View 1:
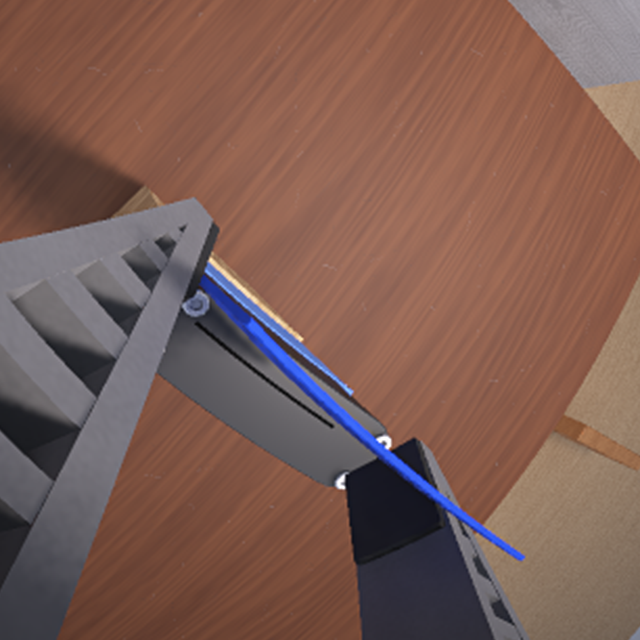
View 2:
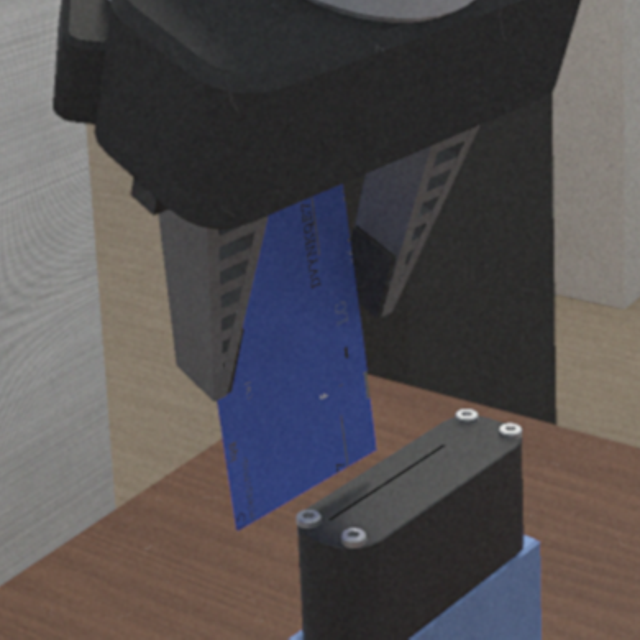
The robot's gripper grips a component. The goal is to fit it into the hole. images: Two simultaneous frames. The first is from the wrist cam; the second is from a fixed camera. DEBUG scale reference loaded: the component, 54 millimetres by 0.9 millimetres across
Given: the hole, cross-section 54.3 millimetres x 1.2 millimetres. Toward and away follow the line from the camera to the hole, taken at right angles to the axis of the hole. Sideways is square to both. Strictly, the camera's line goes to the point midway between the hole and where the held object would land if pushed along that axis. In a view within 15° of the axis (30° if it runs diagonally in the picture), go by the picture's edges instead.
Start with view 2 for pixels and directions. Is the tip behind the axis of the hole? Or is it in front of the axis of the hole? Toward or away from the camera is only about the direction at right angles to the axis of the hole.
In front

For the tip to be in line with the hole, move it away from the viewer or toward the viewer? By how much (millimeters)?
14.4 mm away
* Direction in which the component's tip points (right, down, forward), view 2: [0.14, 0.97, 0.21]

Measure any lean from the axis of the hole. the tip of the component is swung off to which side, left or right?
right
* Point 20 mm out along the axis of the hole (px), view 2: (386, 417)
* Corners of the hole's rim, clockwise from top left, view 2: (329, 518), (440, 445), (443, 447), (333, 519)
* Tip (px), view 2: (309, 489)
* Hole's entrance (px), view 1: (269, 381)
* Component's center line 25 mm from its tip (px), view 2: (297, 407)
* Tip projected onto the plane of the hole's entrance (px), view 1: (221, 304)
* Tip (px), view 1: (226, 311)
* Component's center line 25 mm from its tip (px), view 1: (254, 339)
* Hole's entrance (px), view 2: (389, 481)

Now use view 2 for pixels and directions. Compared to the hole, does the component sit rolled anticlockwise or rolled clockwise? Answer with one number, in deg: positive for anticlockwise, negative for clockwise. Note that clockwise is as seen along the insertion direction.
-6.1

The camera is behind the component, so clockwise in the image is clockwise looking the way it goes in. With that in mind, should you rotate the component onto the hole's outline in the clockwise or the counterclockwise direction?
Rotate it in the counterclockwise direction.
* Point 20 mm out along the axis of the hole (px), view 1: (293, 414)
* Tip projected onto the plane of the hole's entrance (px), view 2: (310, 509)
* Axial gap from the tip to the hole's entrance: 6.2 mm
